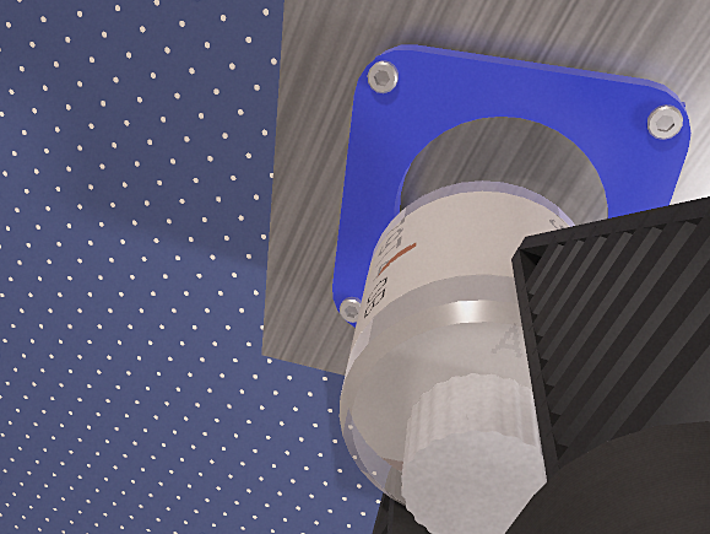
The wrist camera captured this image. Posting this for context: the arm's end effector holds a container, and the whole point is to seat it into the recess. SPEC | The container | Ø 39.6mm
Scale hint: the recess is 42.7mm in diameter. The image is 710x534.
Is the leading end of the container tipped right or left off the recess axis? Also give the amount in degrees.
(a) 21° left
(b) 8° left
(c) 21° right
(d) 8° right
b

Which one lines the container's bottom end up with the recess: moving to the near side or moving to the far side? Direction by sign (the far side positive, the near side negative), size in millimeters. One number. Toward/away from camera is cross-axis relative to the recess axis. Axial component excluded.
-3.2

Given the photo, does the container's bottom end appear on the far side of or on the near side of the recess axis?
far side

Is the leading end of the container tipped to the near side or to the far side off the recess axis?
near side

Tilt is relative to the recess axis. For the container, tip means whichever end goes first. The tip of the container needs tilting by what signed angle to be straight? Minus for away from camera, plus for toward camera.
-2°

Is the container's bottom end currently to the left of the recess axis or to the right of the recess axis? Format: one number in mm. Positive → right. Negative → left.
-0.3

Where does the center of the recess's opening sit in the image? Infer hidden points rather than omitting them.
[496, 222]

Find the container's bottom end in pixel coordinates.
[476, 279]

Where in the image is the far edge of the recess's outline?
[468, 311]

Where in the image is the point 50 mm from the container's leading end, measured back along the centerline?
[479, 456]

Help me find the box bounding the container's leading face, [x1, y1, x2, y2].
[380, 187, 577, 359]

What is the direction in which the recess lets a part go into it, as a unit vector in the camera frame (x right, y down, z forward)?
[0.31, -0.49, 0.82]

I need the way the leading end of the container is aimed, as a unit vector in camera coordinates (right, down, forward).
[0.17, -0.55, 0.82]

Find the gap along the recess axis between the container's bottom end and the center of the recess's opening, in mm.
21.6 mm

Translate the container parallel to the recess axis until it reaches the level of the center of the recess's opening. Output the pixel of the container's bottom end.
[490, 236]

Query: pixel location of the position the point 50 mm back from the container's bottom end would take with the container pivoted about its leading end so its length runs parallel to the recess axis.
[427, 432]
